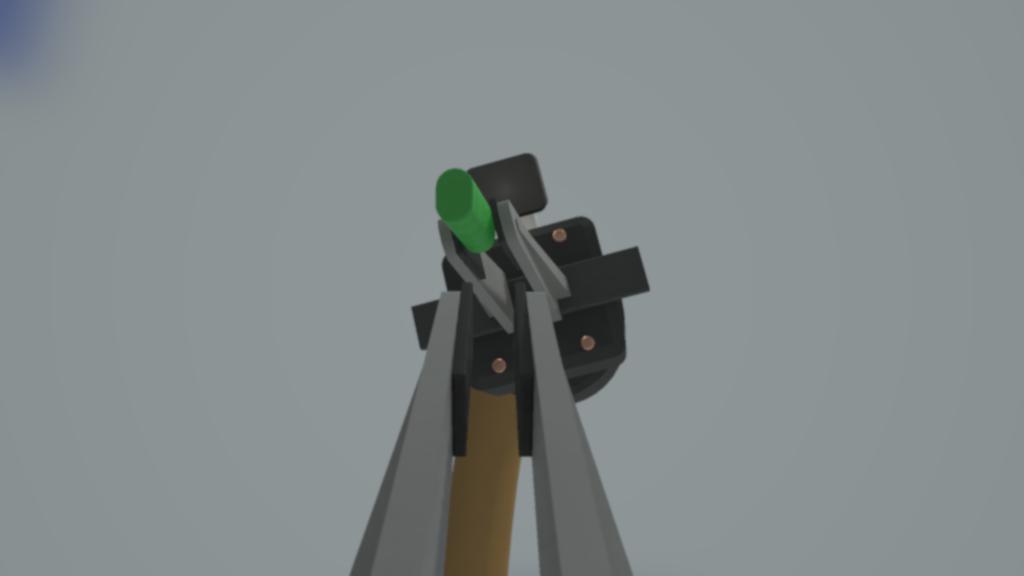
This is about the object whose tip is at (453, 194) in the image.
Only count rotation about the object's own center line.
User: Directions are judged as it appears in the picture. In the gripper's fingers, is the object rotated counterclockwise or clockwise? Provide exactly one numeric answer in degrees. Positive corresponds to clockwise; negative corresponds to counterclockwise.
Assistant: 14.0

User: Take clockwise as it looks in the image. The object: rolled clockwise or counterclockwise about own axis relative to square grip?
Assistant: clockwise

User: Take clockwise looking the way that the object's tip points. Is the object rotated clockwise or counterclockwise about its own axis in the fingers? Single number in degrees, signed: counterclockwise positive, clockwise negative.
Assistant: 14.0

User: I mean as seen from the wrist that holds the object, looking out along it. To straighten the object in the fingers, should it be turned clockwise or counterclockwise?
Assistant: clockwise
